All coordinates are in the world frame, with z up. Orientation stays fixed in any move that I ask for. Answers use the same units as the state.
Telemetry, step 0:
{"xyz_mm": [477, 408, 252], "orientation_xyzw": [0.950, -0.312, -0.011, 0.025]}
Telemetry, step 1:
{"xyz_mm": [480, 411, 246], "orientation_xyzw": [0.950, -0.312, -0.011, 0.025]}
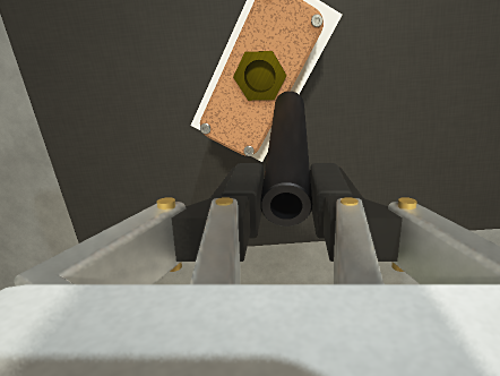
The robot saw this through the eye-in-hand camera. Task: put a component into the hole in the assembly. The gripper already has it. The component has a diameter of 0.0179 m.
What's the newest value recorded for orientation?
[0.950, -0.312, -0.011, 0.025]
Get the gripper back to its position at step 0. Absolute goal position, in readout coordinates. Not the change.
[477, 408, 252]
